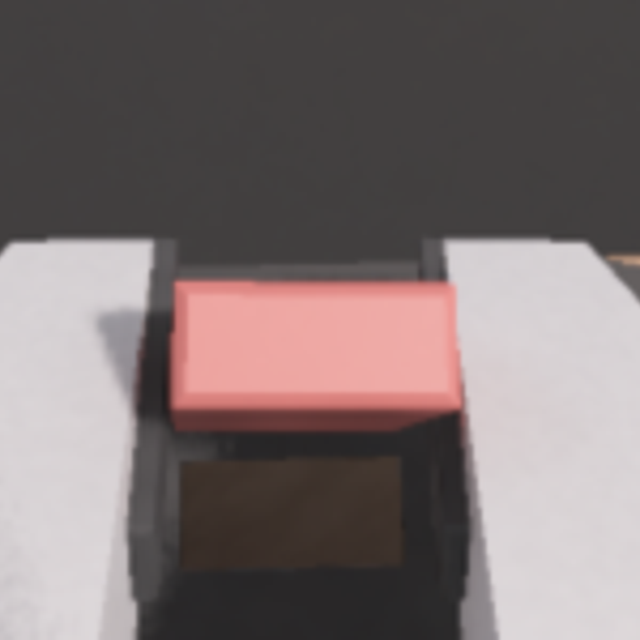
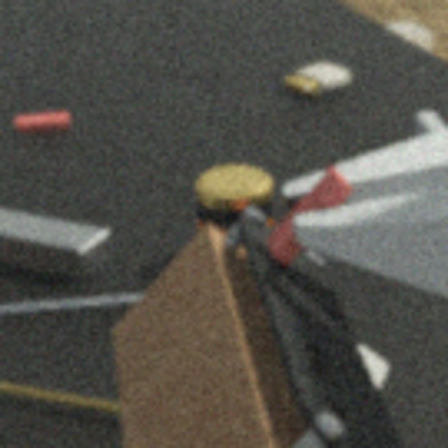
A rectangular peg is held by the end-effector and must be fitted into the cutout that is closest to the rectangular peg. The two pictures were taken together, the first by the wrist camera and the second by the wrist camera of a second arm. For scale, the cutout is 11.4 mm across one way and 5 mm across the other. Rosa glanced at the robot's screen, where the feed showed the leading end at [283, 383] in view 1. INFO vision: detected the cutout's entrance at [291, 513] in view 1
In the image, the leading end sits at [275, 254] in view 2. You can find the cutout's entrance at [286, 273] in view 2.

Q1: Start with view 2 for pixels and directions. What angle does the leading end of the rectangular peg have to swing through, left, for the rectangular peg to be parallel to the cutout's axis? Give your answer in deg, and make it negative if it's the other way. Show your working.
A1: Leading end at [275, 254]
20 mm back along its center line: [327, 194]
If it were straight, that would be at [328, 196]
The difference has a component of 1.8 px left
At about 4.01 px/mm, that's 1.8 / 4.01 = 0.4 mm
Its rear end leans asin(0.4 / 20) = 1° that way, so its leading end points right
Answer: 1
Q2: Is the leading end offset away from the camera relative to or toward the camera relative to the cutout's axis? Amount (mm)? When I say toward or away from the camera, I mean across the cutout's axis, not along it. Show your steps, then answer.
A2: Leading end at [275, 254], cutout at [286, 273]
Gap along the axis ≈ 2.5 mm
Pushed straight in, it lands at [269, 261]
Its miss has a component of 2.6 px toward the camera
Scale that way ≈ 0.95 px/mm
Offset = 2.6 / 0.95 = 2.7 mm
Answer: 2.7 mm toward
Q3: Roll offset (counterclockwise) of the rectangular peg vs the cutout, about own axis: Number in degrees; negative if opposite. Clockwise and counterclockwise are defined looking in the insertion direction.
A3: -1
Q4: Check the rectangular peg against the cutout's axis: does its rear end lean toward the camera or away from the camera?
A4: away
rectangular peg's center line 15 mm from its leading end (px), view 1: [300, 362]
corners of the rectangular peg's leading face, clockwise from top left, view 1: [187, 346], [379, 347], [380, 419], [185, 419]
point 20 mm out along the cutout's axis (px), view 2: [338, 216]
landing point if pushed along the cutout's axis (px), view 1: [283, 385]
